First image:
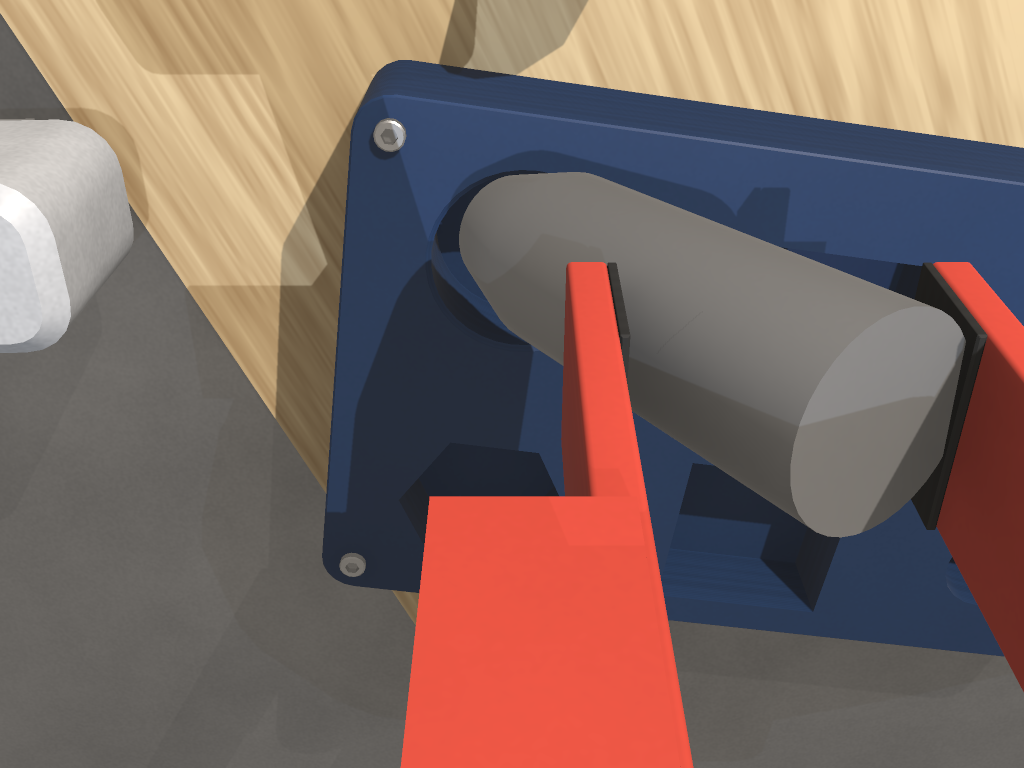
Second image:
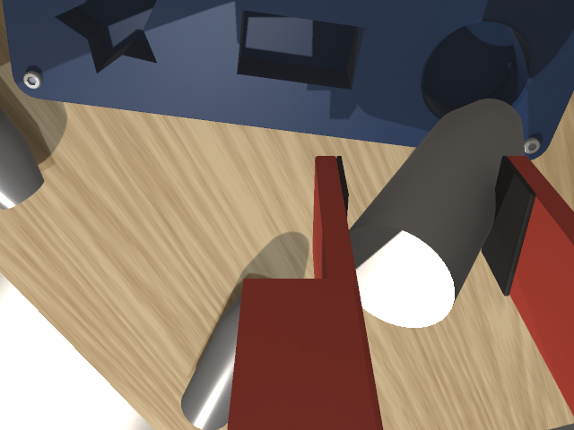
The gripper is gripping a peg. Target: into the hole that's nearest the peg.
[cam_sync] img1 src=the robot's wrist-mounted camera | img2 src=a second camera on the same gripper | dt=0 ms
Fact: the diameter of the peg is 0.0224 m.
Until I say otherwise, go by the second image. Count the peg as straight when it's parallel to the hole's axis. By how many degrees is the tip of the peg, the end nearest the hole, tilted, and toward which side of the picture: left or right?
31° to the right
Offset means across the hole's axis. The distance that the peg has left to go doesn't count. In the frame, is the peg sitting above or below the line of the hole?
Below
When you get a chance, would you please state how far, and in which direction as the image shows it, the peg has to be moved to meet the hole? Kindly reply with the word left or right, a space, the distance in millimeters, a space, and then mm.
left 2 mm
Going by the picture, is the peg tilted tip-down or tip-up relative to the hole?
tip-up
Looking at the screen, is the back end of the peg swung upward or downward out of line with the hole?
downward
